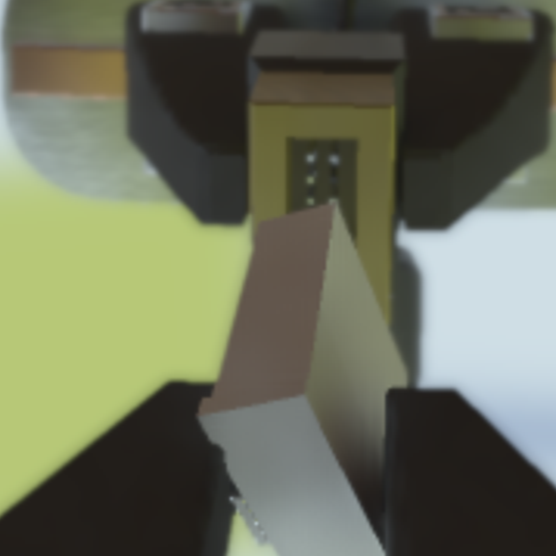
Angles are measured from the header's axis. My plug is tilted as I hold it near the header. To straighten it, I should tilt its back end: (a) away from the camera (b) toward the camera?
b

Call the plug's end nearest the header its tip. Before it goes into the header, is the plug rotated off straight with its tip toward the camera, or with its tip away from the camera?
It's rotated with its tip toward the camera.

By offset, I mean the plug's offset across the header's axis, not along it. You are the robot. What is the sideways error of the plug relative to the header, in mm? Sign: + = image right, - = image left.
+2.0 mm

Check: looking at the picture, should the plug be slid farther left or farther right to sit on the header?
Farther left

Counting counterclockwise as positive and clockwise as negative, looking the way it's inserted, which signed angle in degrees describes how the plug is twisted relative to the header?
20°

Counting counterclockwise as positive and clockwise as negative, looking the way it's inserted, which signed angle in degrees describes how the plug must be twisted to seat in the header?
-20°

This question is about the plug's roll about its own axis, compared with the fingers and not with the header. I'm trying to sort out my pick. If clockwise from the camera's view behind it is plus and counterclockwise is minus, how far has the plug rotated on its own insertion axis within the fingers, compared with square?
-20°

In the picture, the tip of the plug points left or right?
right

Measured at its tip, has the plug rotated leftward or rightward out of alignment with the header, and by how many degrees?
Rightward, 2°

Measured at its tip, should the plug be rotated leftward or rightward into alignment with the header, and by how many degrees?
Leftward, 2°
